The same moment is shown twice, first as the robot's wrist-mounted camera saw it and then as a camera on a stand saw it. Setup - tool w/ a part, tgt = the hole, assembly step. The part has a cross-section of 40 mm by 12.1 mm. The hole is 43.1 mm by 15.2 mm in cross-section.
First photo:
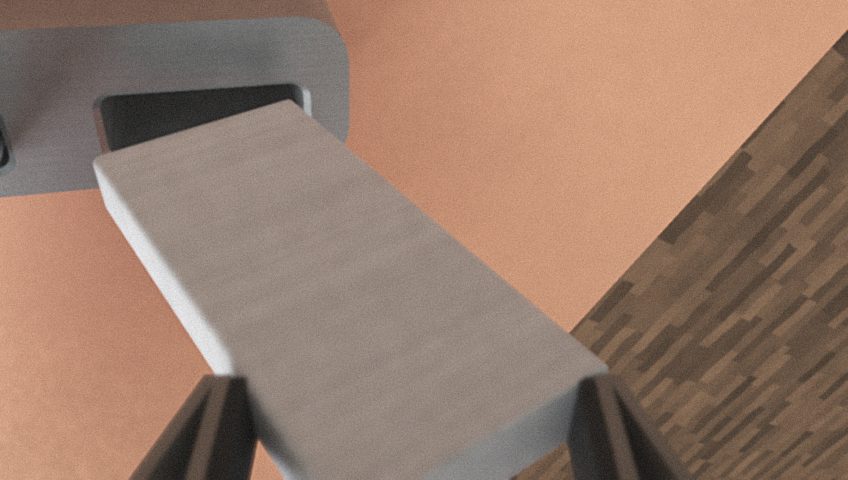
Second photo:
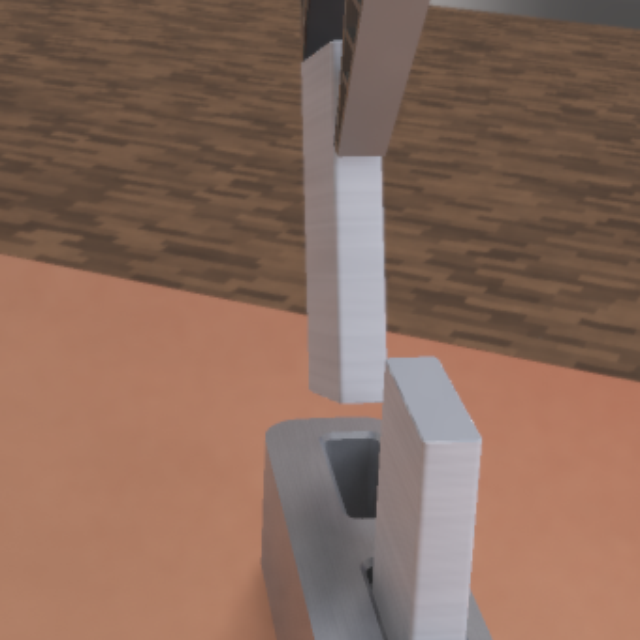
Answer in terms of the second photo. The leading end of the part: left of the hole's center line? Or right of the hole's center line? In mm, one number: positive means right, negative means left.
-5.6
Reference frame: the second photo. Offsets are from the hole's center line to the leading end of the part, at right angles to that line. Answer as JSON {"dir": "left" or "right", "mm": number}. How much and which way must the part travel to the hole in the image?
{"dir": "right", "mm": 5.6}
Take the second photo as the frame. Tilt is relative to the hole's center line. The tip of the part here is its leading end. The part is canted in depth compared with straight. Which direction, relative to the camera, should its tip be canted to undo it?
Away from the camera
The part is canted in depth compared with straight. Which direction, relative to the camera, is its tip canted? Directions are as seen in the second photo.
Toward the camera
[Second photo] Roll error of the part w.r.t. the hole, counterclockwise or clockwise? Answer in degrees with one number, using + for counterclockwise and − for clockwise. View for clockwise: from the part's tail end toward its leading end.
3
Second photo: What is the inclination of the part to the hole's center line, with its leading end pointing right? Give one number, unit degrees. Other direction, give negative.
4
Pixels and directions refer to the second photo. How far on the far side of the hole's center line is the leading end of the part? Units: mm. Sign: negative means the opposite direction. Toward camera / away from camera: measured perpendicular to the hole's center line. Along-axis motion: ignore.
-2.2
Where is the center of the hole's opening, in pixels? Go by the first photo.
[207, 123]
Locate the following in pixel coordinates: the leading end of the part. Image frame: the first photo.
[203, 152]
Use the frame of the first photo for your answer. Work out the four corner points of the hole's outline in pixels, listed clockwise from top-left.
[96, 99], [303, 85], [306, 144], [110, 161]
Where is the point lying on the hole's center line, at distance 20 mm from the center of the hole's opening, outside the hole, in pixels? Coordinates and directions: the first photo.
[211, 171]
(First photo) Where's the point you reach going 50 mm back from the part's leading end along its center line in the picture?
[333, 296]
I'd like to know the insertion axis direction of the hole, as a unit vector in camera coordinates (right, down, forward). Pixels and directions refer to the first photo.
[-0.26, -0.60, 0.76]
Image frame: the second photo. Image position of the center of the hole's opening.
[364, 472]
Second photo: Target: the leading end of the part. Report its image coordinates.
[346, 396]
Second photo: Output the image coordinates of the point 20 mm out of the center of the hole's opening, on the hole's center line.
[368, 401]
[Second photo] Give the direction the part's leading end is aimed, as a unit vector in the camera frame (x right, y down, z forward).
[0.03, 1.00, -0.05]
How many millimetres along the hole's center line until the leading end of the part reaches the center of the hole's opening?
22.3 mm
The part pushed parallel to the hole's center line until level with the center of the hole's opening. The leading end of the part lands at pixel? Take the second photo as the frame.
[342, 475]
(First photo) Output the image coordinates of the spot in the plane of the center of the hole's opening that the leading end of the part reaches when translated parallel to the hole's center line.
[199, 99]
